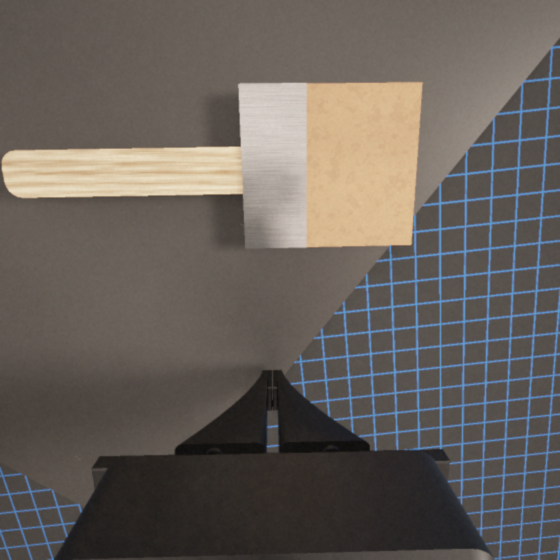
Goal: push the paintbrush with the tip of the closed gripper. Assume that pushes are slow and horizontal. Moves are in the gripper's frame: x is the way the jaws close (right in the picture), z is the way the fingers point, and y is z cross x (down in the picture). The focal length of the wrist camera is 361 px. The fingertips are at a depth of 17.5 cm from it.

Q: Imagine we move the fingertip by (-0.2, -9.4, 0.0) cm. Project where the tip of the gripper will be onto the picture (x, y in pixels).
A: (264, 179)

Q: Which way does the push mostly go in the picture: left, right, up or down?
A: up

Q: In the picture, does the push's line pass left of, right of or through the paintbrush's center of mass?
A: Through it

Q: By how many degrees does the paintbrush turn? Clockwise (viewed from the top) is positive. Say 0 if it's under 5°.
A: 0

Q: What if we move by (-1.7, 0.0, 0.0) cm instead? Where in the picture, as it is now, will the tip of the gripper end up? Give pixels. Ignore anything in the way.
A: (236, 380)

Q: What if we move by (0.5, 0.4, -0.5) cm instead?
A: (283, 392)

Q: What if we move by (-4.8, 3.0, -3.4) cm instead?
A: (155, 491)
